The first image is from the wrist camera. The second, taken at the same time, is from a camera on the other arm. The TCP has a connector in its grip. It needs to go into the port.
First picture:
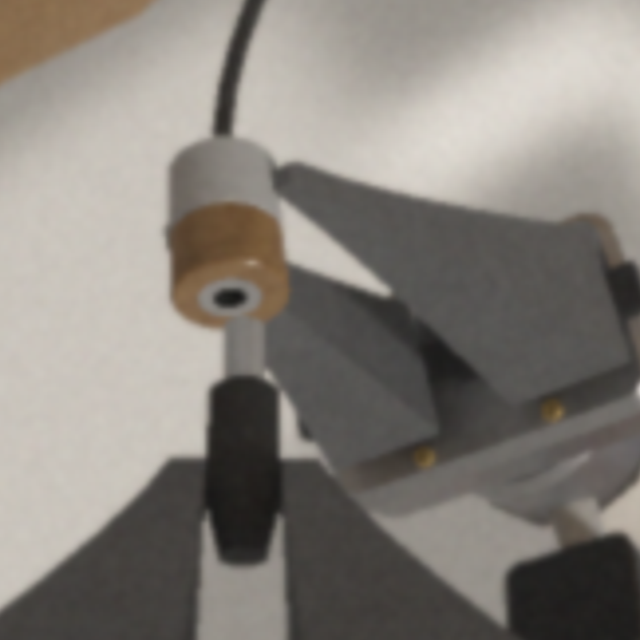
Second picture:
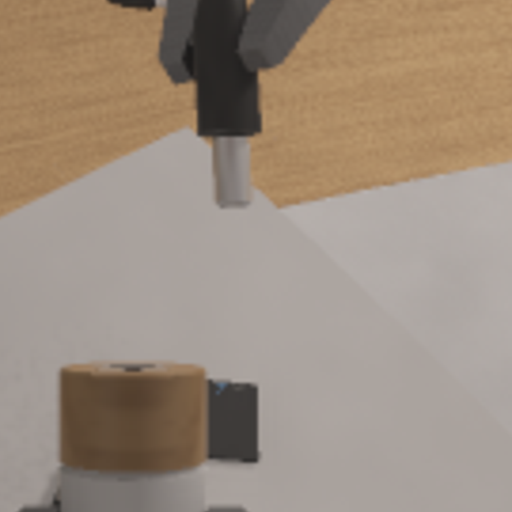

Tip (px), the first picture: [244, 323]
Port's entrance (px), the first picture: [230, 297]
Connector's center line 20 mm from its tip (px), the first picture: [243, 456]
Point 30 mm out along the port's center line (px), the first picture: [240, 463]
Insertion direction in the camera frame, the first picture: [-0.05, -0.86, 0.51]
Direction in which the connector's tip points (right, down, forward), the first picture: [0.01, -0.86, 0.51]
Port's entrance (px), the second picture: [132, 367]
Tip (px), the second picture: [233, 208]
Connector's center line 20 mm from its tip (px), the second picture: [226, 73]
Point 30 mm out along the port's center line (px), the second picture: [132, 134]
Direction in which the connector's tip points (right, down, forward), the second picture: [0.05, 0.99, 0.13]
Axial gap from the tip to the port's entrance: 21.7 mm
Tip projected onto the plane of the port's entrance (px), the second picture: [233, 356]
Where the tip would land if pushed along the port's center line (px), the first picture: [235, 199]
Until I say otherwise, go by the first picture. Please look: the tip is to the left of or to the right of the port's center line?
Right
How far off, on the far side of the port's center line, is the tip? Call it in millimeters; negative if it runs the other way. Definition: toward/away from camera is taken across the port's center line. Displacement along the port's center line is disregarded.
-23.9
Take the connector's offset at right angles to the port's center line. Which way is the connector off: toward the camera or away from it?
Toward the camera, 23.9 mm.
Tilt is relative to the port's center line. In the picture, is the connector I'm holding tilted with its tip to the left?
No
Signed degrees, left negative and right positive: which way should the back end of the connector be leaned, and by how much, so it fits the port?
+3.5°
